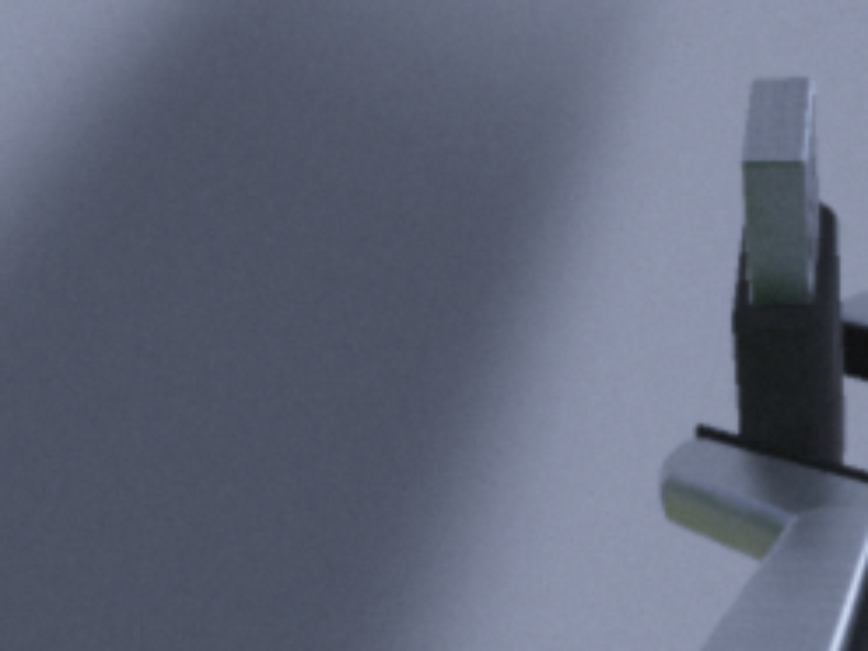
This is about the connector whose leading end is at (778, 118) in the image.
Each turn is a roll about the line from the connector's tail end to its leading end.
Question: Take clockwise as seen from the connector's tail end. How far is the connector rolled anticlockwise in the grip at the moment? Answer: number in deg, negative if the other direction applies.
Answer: -26
